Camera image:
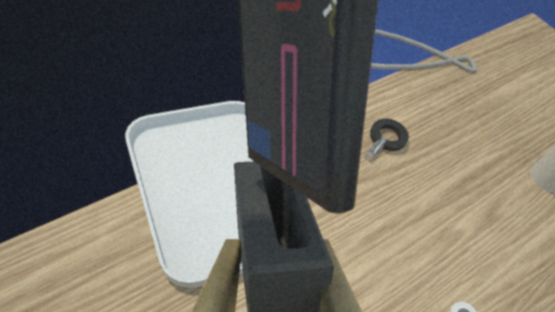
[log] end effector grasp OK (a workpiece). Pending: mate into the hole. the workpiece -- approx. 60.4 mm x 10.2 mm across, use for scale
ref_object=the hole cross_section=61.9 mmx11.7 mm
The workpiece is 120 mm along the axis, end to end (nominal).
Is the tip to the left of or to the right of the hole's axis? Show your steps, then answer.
Tip at [293, 177], hole at [282, 199]
Gap along the axis ≈ 14.5 mm
Pushed straight in, it lands at [292, 211]
Its miss has a component of 10.4 px to the right
Scale that way ≈ 2.54 px/mm
Offset = 10.4 / 2.54 = 4.1 mm
Answer: Right
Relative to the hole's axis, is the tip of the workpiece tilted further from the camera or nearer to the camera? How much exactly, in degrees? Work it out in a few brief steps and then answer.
If it were straight, the workpiece would be seen about 60° from end-on
It's seen about 67° from end-on
Its rear end leans 67 - 60 = 7° further from the camera, so its tip points nearer to the camera
Answer: 7° nearer
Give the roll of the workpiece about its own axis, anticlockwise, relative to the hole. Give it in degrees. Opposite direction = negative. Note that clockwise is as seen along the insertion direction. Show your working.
Across its tip, its midline runs from [281, 181] to [305, 174]
Matched to the hole, that would run from [279, 179] to [307, 176]
So it's rolled about 21° anticlockwise
Answer: 21
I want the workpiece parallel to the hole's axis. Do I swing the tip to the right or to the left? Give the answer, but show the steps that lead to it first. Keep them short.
Tip at [293, 177]
30 mm back along its center line: [294, 87]
If it were straight, that would be at [298, 90]
The difference has a component of 4.1 px to the left
At about 3.24 px/mm, that's 4.1 / 3.24 = 1.3 mm
Its rear end leans asin(1.3 / 30) = 2° that way, so its tip points to the right
Answer: Left
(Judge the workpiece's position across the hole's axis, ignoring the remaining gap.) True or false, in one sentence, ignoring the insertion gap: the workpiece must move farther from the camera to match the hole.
True, it must move farther from the camera.
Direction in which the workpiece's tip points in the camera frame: [0.01, 0.82, 0.57]
